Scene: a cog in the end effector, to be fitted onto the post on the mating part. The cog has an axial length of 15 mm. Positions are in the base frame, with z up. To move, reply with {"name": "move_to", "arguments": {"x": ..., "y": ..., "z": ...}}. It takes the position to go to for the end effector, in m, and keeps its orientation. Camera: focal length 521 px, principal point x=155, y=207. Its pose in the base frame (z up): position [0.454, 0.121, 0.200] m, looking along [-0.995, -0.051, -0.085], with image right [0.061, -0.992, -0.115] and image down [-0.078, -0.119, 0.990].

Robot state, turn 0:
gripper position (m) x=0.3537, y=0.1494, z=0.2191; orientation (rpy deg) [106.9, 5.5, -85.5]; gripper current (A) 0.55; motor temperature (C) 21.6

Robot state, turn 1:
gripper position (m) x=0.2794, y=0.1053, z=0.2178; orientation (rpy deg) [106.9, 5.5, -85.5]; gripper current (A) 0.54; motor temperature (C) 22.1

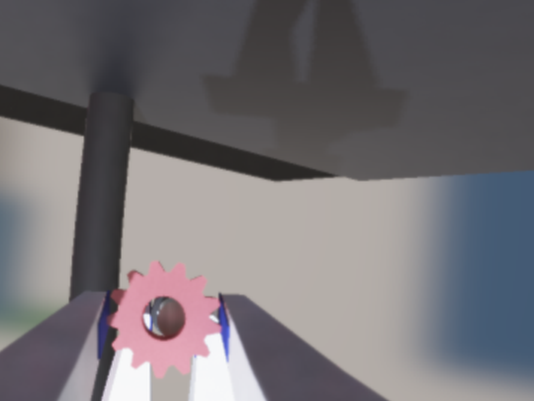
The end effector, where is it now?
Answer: x=0.2794, y=0.1053, z=0.2178
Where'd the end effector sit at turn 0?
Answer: x=0.3537, y=0.1494, z=0.2191
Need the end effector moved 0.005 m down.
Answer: {"name": "move_to", "arguments": {"x": 0.2794, "y": 0.1053, "z": 0.2128}}
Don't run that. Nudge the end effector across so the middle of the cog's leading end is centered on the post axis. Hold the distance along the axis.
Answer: {"name": "move_to", "arguments": {"x": 0.2798, "y": 0.1012, "z": 0.2196}}
